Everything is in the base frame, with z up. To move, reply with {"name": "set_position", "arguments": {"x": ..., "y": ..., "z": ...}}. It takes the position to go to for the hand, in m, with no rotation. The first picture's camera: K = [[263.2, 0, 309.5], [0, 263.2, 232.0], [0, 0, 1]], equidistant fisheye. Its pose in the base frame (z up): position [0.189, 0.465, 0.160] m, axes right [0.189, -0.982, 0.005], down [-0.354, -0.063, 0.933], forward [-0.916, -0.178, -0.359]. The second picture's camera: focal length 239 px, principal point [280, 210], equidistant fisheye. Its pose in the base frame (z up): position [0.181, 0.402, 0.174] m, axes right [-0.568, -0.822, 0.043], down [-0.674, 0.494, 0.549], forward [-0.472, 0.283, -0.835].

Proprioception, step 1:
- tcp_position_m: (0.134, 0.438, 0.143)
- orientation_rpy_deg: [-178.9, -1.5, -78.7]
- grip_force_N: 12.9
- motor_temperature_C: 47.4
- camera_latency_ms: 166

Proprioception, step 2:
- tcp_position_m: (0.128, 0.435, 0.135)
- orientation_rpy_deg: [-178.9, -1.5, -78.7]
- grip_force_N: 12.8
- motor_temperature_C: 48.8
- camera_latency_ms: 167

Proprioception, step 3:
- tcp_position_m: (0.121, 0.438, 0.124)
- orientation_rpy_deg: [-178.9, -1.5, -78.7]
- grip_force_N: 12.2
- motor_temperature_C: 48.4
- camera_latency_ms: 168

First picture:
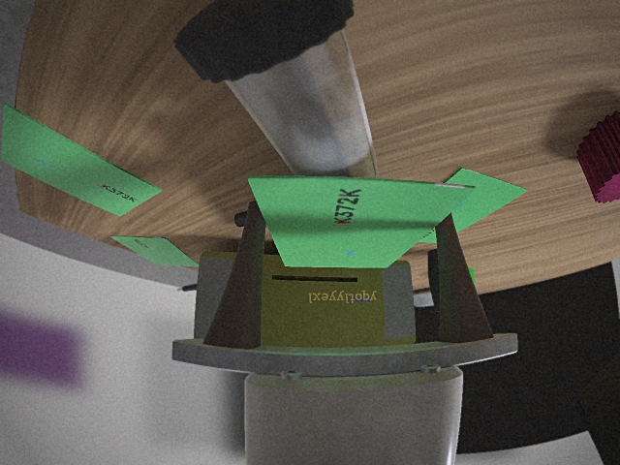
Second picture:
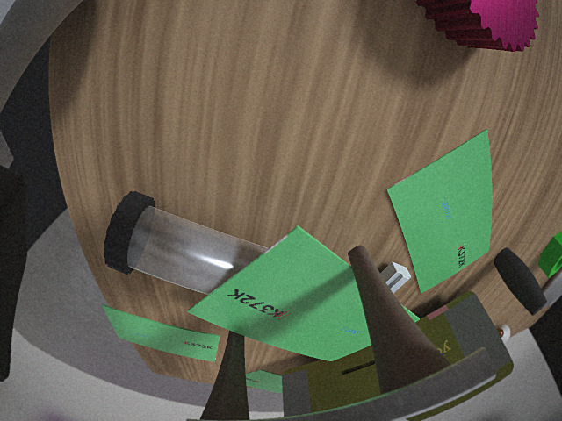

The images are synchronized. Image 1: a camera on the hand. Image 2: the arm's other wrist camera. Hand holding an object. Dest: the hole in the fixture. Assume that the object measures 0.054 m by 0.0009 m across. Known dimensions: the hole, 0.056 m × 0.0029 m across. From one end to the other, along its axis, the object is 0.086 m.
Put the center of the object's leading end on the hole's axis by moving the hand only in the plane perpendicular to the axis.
{"name": "set_position", "arguments": {"x": 0.121, "y": 0.442, "z": 0.124}}

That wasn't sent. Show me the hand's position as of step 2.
(0.128, 0.435, 0.135)
